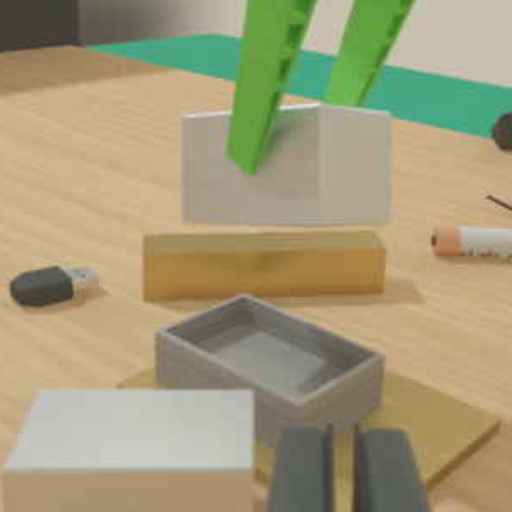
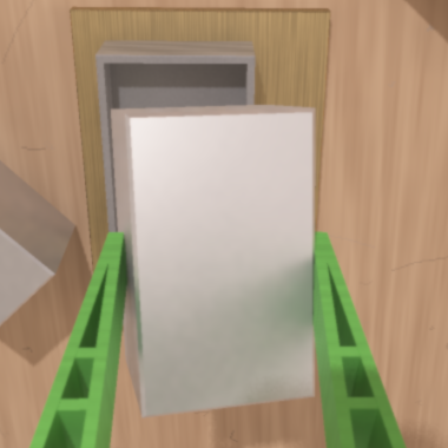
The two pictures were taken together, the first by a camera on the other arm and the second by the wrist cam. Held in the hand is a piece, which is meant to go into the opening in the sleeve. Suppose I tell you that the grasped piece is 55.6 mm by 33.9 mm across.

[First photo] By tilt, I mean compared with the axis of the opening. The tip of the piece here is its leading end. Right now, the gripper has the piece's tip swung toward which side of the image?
Right

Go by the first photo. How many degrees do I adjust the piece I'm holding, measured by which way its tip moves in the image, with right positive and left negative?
-2°

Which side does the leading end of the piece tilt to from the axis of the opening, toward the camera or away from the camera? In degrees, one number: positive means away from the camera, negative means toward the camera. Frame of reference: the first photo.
-19

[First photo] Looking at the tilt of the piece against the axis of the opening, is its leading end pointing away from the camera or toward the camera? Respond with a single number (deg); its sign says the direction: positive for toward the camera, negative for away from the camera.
19

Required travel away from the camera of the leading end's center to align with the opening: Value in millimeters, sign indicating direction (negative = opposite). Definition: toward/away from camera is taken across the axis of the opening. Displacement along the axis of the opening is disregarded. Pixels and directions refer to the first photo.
-4

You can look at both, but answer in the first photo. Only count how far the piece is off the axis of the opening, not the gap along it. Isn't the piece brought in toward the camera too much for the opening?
No
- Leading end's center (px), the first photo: (285,224)
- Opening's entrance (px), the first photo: (268,342)
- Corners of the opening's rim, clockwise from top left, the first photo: (163,330), (244,295), (376,354), (299,400)
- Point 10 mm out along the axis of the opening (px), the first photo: (269,313)
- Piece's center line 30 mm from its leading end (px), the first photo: (284,126)
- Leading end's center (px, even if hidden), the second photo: (193,232)
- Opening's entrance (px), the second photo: (178,171)
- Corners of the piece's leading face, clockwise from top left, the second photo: (114,112), (261,108), (265,340), (128,354)
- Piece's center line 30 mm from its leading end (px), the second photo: (223,262)
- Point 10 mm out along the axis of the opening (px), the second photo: (176,185)
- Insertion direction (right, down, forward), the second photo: [-0.02, -0.46, 0.89]
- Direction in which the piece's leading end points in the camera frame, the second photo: [-0.24, -0.22, 0.95]
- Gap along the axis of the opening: 38 mm
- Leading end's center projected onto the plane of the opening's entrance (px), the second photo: (198,172)
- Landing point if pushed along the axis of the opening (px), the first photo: (280,336)

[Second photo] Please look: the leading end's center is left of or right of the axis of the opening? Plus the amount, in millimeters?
Right, 5 mm

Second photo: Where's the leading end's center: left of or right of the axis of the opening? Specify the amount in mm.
Right, 5 mm

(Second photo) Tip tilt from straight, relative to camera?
16° away from the camera.

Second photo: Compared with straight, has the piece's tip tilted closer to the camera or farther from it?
Farther from the camera.
